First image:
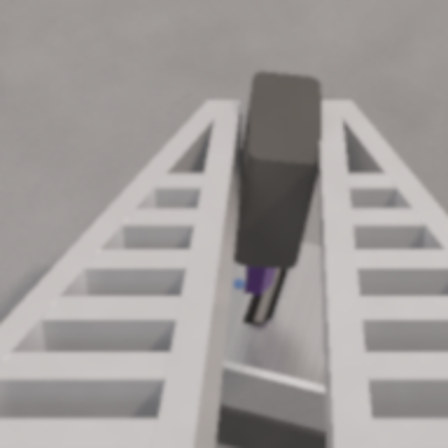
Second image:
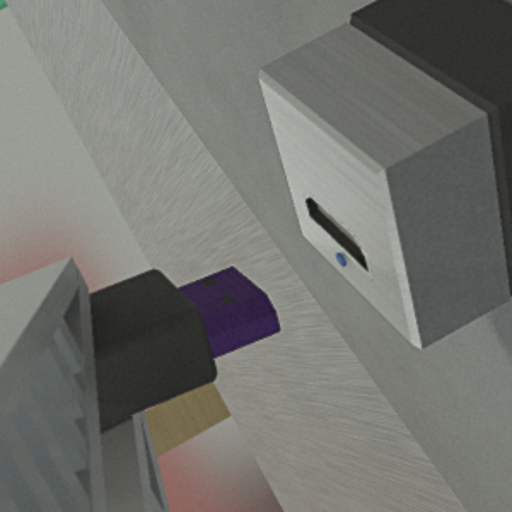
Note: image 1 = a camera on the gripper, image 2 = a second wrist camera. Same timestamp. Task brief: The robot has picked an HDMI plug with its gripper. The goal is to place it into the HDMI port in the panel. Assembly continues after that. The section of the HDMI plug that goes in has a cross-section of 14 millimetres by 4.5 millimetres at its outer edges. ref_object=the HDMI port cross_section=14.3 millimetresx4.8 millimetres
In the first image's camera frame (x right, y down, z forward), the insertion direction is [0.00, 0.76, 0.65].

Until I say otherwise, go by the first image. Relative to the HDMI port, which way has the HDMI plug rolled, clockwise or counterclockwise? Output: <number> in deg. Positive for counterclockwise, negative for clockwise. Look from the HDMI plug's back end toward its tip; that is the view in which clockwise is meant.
15
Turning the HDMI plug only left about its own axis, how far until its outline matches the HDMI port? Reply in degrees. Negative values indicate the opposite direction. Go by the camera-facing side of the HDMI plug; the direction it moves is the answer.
15
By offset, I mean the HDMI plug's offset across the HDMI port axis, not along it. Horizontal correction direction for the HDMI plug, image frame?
right
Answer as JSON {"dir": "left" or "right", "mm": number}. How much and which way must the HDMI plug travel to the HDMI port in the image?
{"dir": "right", "mm": 1}
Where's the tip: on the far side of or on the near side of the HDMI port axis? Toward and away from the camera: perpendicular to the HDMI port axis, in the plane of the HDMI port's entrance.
Near side
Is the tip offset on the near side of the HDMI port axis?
Yes
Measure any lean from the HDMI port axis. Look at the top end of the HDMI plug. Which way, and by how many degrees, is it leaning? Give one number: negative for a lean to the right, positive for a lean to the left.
-8°
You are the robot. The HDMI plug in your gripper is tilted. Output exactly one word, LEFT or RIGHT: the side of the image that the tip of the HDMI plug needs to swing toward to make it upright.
RIGHT
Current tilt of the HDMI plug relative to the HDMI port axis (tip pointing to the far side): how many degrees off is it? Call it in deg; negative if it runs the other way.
1
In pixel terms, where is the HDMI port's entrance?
(267, 291)
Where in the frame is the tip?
(259, 258)
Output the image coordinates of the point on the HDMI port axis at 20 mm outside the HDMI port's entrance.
(264, 218)
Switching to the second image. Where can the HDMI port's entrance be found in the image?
(334, 229)
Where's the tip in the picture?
(253, 294)
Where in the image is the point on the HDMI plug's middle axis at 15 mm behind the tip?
(141, 339)
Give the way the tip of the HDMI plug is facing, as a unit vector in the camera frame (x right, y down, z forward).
[0.92, -0.35, 0.15]
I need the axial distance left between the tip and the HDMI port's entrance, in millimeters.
14 mm
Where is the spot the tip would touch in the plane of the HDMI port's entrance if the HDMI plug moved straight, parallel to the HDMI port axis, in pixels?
(348, 242)
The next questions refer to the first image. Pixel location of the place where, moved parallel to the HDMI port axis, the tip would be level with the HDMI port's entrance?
(261, 305)
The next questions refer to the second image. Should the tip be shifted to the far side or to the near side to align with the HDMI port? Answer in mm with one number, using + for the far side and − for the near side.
2
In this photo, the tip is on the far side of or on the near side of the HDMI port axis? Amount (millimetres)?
Near side, 2 mm
